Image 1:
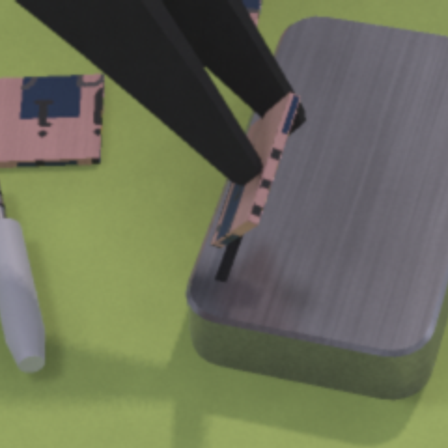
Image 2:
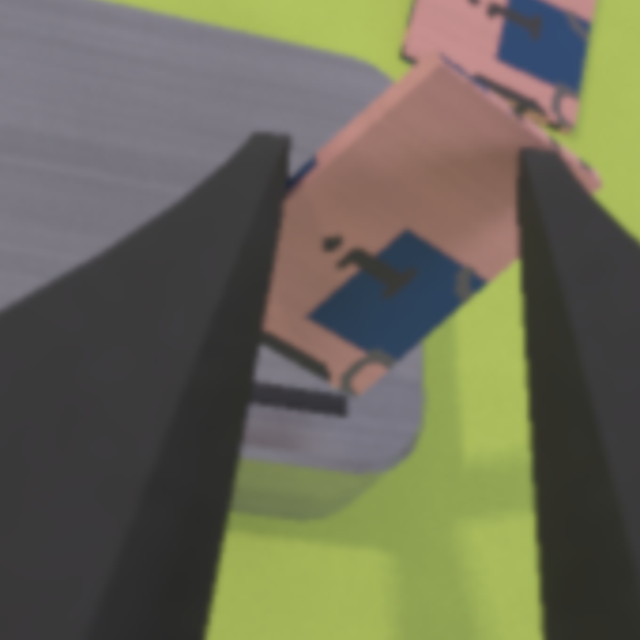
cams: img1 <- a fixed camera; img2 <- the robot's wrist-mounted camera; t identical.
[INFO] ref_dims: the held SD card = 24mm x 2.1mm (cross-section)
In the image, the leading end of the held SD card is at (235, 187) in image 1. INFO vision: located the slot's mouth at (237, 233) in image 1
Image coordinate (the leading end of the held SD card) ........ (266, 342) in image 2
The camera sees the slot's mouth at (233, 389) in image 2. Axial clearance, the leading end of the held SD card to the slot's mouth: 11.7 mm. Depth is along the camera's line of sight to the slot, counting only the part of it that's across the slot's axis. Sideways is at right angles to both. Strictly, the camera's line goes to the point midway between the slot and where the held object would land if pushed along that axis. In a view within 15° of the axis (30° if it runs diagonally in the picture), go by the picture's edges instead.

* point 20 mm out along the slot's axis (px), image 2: (316, 304)
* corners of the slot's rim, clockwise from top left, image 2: (112, 358), (348, 395), (349, 418), (111, 383)
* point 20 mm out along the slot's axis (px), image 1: (232, 164)
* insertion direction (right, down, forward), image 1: [0.09, 0.55, 0.83]
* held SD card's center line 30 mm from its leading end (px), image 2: (506, 133)

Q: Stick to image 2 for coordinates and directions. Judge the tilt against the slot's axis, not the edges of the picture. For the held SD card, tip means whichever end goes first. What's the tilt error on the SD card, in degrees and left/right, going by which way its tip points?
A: 4° left

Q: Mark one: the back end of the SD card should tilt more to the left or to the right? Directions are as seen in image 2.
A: left

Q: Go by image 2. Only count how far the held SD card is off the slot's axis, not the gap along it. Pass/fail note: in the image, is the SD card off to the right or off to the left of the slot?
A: Off to the left

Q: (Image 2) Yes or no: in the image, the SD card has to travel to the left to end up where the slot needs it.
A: No

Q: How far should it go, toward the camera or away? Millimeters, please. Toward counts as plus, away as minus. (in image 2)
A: -1.2 mm

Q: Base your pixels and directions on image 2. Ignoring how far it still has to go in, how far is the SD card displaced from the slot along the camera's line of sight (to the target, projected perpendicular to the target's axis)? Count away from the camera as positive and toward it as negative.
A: -1.2 mm
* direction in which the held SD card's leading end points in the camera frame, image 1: [-0.17, 0.03, 0.98]
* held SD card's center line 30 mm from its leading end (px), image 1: (271, 160)

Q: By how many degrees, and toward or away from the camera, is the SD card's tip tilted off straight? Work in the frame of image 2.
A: 35 degrees, toward the camera.

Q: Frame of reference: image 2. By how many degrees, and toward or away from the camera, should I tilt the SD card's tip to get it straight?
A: 35 degrees, away from the camera.
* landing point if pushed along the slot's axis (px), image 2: (219, 390)
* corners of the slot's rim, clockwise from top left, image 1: (248, 185), (260, 187), (226, 282), (213, 280)
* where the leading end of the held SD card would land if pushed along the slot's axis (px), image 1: (238, 227)
